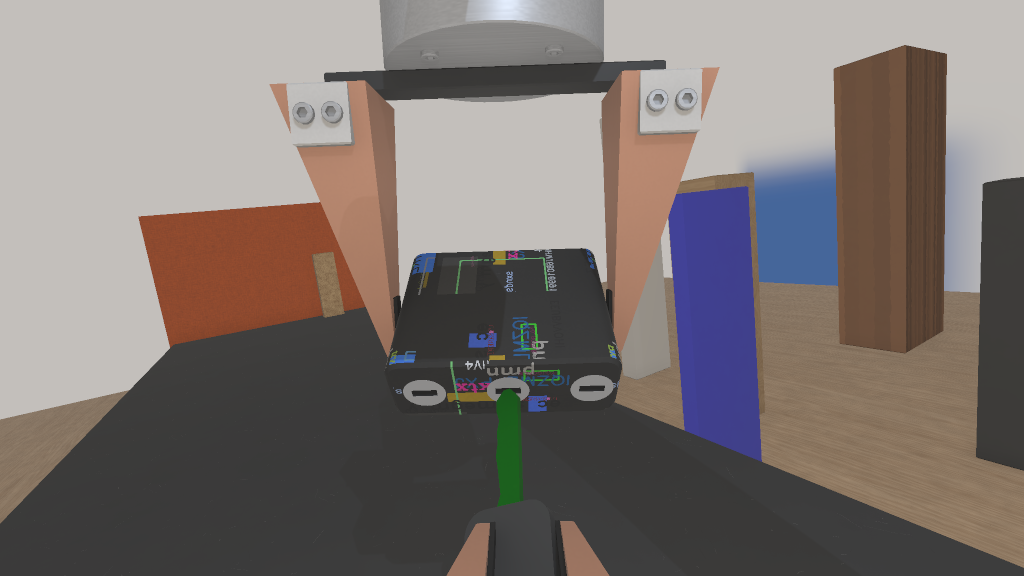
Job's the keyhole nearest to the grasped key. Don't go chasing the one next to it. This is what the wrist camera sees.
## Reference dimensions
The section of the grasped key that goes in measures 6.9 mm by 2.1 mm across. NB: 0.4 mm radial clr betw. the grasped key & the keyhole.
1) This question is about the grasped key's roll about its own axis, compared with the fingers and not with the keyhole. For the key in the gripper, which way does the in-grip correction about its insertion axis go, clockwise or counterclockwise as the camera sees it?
clockwise
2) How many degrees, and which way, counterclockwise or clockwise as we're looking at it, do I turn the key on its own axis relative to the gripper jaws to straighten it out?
25 degrees clockwise
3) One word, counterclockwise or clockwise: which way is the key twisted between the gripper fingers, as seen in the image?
counterclockwise
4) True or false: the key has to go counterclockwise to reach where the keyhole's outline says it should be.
False.
